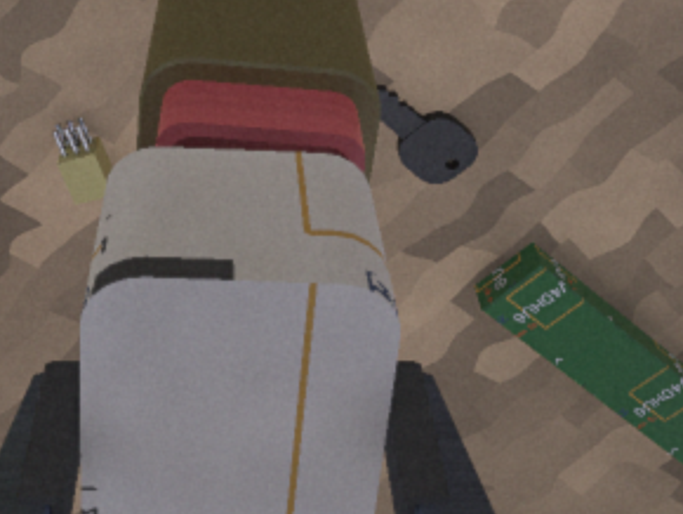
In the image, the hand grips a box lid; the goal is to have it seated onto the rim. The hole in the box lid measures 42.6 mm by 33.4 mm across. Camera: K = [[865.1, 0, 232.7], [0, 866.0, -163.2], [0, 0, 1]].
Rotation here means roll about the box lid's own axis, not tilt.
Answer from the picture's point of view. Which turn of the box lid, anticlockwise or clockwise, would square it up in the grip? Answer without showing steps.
anticlockwise

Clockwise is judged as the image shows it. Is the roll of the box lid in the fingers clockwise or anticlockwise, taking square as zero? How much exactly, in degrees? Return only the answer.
clockwise, 2.9°

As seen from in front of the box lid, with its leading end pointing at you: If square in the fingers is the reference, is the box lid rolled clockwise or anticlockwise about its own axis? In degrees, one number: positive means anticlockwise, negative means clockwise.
2.9

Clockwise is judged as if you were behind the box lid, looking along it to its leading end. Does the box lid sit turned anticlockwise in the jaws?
no
